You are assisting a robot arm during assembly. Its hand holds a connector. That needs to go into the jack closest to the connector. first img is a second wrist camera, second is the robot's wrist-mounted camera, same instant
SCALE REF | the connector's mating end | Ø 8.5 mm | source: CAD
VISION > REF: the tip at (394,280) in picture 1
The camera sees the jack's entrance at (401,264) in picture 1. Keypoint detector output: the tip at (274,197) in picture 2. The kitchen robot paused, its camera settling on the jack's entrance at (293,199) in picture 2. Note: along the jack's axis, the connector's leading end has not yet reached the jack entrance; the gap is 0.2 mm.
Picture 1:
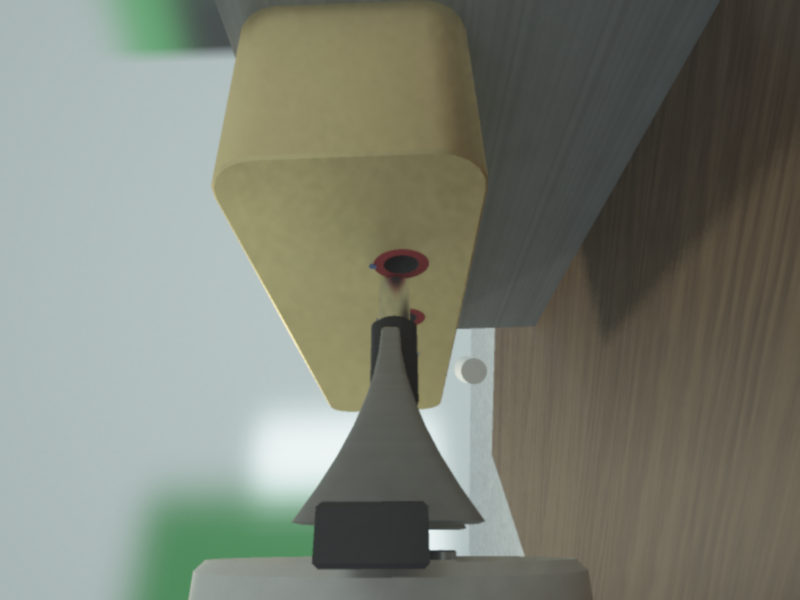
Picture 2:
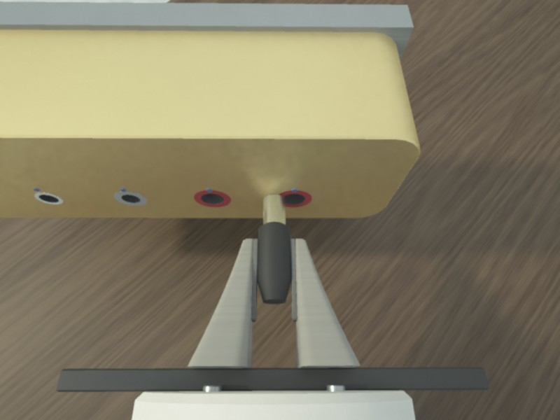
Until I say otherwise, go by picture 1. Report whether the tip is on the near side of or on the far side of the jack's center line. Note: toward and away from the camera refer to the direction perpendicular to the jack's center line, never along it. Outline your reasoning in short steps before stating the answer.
Picture 1: tip at (394,280), jack at (401,264)
Picture 2: tip at (274,197), jack at (293,199)
Let g be the gap along the axis, d the offset away from picture 1's camera, and s the offset to the right in picture 1
s ≈ -2.0 mm
In picture 1 it looks 4.3 mm out along the axis: 0.85 g + 0.53 d + 0.01 s = 4.3
In picture 2 it looks -7.6 mm across the axis (right is positive): -1.0 d - 0.07 s = -7.6
Solving: g = 0.3 mm, d = 7.7 mm
So: far side
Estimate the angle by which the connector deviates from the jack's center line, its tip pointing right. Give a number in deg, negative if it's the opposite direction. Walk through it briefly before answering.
Tip at (394,280)
10 mm back along its center line: (394,313)
If it were straight, that would be at (395,313)
The difference has a component of 0.9 px left
At about 3.78 px/mm, that's 0.9 / 3.78 = 0.2 mm
Its back end leans asin(0.2 / 10) = 1° that way, so its tip points right
So: 1
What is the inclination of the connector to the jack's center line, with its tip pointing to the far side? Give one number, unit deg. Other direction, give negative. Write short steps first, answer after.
If it were straight, the connector would be seen about 60° from end-on
It's seen about 60° from end-on
Its back end leans 60 - 60 = 0°
So: 0
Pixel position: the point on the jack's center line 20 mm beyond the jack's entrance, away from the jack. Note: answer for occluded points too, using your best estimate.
(403,335)
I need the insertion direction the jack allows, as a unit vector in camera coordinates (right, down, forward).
[-0.03, -0.89, 0.46]
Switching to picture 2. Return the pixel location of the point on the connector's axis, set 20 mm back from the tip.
(274,244)
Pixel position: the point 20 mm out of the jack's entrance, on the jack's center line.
(295,246)
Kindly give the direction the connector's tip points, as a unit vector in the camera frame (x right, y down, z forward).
[0.00, -0.89, 0.46]
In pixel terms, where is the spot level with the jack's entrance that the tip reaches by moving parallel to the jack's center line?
(274,196)
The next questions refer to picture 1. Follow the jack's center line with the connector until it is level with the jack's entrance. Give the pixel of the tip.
(394,279)
